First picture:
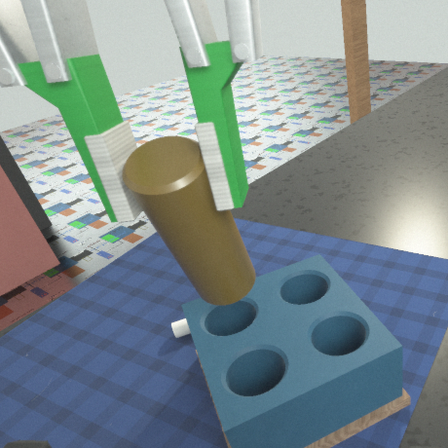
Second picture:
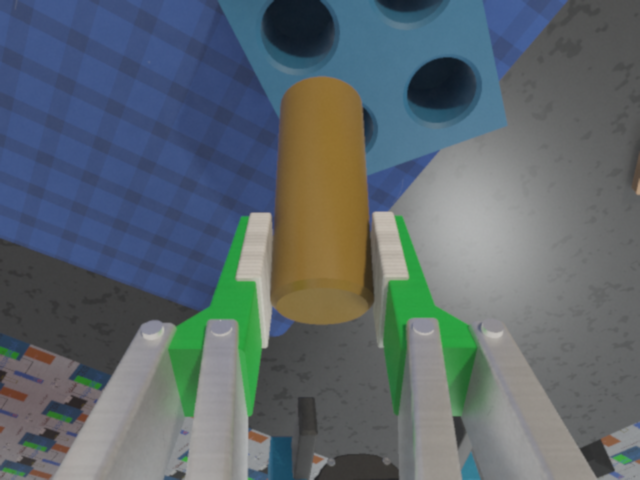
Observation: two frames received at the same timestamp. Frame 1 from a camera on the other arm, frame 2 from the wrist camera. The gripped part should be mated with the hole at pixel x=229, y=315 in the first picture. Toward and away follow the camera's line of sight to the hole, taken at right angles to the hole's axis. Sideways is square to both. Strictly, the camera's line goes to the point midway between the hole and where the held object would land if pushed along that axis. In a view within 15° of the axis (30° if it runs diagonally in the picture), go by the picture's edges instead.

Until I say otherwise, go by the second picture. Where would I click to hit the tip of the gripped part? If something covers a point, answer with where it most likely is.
(321, 105)
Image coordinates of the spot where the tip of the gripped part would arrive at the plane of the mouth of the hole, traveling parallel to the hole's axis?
(321, 69)
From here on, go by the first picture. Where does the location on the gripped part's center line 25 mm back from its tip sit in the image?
(212, 253)
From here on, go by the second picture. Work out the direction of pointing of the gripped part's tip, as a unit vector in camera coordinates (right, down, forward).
[0.00, -0.86, 0.51]
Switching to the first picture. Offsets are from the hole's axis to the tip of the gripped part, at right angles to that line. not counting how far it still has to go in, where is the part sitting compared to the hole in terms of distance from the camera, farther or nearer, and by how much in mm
nearer, 17.3 mm
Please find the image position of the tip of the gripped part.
(227, 281)
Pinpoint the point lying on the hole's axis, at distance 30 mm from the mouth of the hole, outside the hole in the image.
(216, 276)
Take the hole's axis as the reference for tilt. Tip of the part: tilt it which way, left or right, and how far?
6° to the left
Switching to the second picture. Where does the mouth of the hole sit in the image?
(297, 34)
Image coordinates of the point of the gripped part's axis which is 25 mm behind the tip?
(321, 155)
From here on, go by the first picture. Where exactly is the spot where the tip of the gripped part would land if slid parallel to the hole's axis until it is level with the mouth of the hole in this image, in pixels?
(243, 330)
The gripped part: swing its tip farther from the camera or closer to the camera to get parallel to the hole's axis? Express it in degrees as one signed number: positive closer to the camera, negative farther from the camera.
+18
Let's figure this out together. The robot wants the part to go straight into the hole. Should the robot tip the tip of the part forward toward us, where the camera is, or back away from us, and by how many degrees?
Forward toward us, 18 degrees.
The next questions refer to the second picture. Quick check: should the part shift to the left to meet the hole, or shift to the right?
It should shift to the left.
